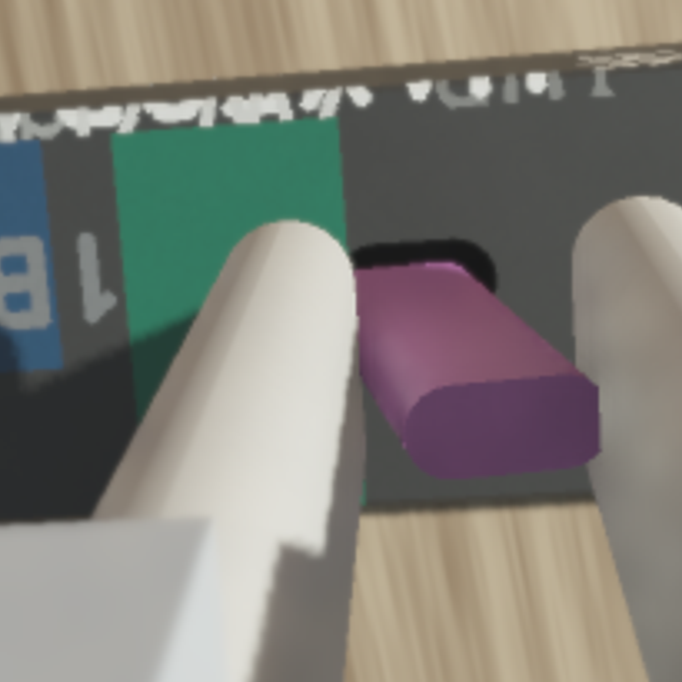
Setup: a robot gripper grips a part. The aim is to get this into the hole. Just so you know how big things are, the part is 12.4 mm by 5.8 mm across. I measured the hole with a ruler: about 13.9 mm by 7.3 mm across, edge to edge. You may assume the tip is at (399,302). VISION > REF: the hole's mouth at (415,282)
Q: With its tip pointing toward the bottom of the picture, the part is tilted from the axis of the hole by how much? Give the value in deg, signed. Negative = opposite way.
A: +1
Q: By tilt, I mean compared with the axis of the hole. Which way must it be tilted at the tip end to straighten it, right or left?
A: right
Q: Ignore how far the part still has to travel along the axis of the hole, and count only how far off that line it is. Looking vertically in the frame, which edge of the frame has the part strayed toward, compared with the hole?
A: The top edge
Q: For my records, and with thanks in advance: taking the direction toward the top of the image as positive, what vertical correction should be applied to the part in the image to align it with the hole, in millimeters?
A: -1.1 mm
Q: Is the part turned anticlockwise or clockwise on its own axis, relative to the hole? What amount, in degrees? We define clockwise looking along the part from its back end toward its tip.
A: 0°
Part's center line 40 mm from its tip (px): (501,418)
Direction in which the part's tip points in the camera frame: [-0.04, -0.19, 0.98]
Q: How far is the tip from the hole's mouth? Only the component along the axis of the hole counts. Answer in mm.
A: Can't tell exactly when looking along the axis: probably 0 to 17 mm. A look from the side would settle it.
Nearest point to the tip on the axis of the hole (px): (415,316)
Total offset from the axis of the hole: 1.7 mm
